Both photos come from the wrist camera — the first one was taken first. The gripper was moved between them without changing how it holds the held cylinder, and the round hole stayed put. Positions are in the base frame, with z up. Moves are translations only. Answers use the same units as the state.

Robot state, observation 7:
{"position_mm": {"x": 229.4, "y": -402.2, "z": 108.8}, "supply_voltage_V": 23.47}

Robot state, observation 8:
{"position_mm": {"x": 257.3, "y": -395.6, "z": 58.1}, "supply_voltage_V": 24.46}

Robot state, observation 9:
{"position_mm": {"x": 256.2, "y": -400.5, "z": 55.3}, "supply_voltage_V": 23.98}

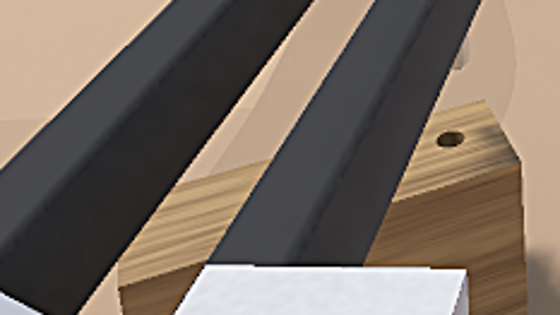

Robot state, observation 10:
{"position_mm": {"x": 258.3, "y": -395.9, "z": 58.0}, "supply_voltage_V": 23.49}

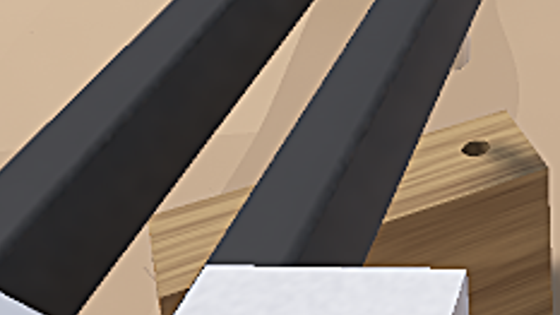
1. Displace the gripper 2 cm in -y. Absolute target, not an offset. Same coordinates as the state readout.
{"x": 258.3, "y": -415.9, "z": 58.0}

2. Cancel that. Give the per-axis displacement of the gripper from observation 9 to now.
{"x": 2.1, "y": 4.6, "z": 2.7}
